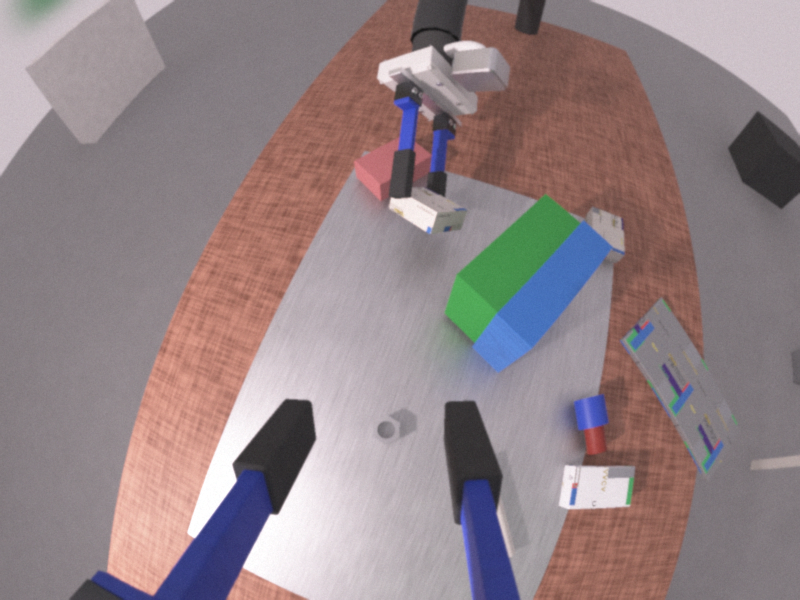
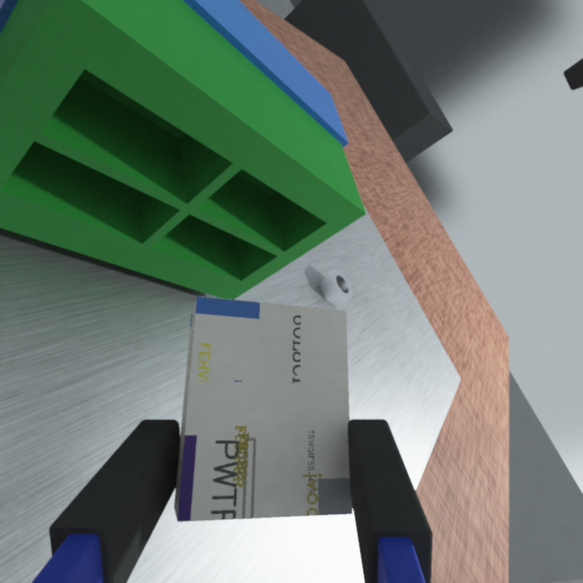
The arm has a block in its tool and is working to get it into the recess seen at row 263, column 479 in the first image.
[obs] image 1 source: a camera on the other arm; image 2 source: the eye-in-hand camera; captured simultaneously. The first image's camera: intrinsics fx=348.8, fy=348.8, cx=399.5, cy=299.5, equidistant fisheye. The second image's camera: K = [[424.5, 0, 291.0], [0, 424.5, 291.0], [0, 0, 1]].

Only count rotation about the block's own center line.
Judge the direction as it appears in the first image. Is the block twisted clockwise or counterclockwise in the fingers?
counterclockwise

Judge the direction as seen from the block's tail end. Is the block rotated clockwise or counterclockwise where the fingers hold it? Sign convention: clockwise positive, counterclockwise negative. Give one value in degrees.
+20
